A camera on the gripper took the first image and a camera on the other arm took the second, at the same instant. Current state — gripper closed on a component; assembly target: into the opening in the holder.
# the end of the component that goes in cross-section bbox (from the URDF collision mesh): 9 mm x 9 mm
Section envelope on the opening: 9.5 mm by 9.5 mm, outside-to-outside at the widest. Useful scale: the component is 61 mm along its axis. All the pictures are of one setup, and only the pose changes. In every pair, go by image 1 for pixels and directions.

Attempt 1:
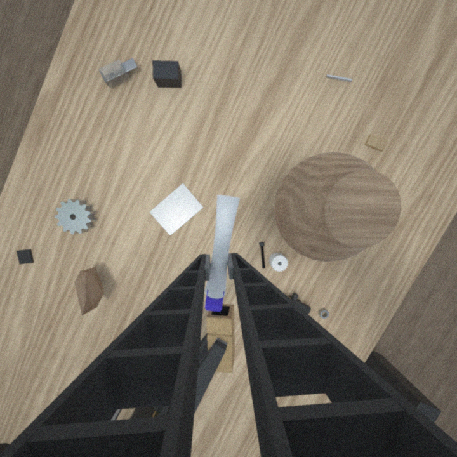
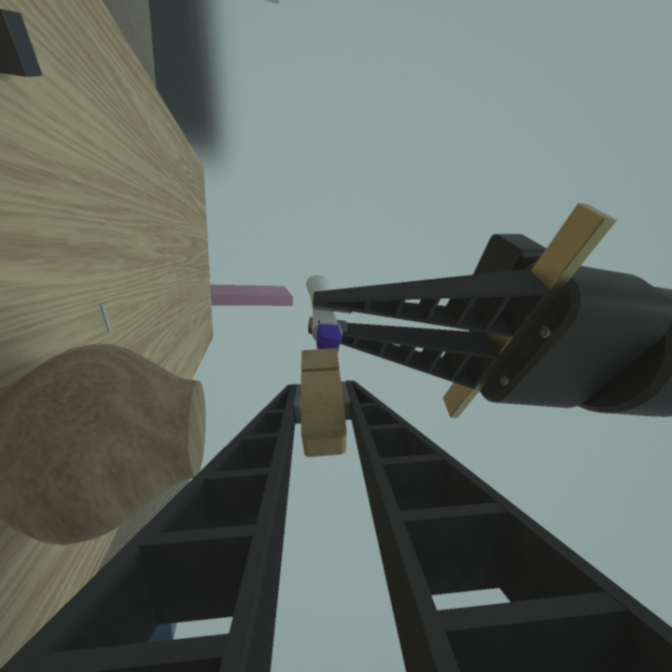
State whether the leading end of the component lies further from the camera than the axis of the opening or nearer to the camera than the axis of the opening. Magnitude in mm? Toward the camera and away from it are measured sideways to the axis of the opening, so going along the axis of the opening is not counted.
4 mm nearer

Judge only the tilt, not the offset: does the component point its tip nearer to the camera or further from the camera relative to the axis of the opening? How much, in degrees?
1 deg nearer

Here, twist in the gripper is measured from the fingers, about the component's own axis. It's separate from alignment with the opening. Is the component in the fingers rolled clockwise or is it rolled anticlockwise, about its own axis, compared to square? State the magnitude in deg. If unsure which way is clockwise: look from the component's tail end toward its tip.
0 deg

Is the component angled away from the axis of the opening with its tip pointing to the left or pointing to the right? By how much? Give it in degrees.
9 deg left

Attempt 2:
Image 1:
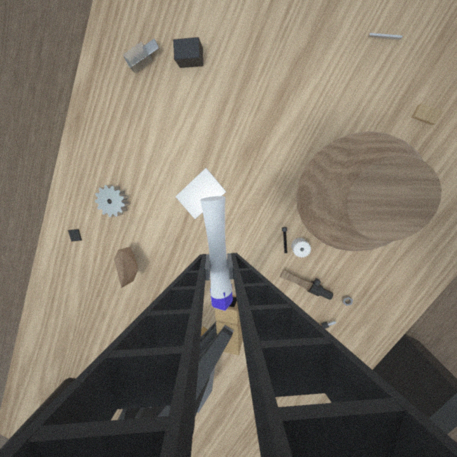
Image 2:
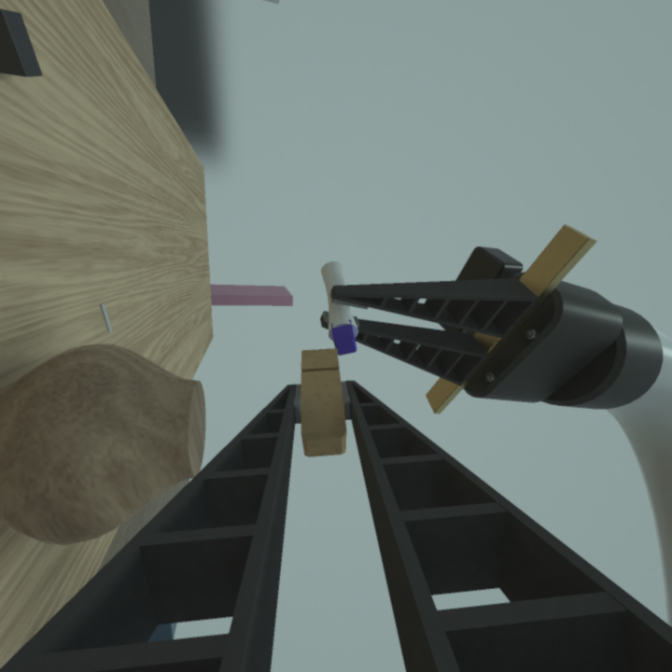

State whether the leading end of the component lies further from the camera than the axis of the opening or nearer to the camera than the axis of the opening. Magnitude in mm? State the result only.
10 mm nearer

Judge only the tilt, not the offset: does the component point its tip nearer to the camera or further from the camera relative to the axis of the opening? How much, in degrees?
2 deg nearer

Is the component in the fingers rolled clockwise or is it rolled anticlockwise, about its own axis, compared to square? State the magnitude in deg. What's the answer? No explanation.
31 deg clockwise

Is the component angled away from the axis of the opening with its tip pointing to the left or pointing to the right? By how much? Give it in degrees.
1 deg right

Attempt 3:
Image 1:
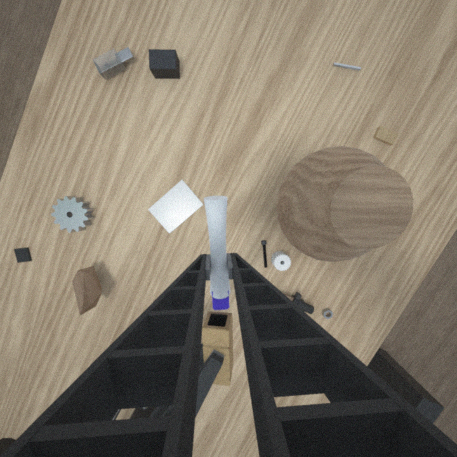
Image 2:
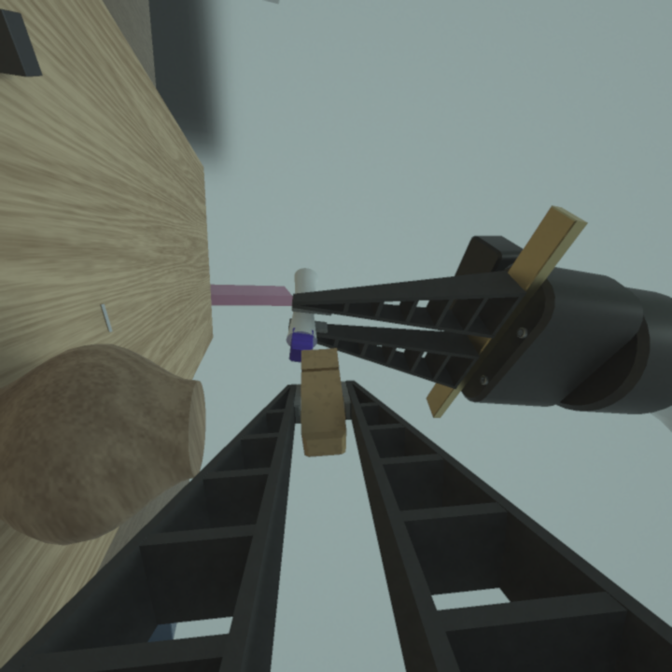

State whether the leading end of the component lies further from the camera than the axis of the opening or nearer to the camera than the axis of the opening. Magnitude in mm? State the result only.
7 mm further

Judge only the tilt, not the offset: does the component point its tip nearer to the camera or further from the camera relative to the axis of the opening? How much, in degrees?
3 deg further

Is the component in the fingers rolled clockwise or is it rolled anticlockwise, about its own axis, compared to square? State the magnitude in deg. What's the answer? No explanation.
0 deg

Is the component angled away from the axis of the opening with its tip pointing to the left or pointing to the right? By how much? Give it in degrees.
1 deg right
